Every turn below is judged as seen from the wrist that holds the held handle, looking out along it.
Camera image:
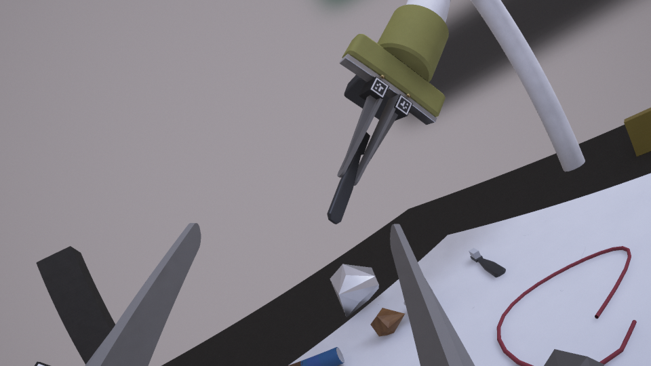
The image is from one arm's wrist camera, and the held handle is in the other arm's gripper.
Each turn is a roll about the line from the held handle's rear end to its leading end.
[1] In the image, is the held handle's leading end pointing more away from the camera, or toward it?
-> toward
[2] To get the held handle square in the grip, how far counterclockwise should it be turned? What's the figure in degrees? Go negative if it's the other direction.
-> -16.7
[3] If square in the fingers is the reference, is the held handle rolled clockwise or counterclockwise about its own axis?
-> counterclockwise
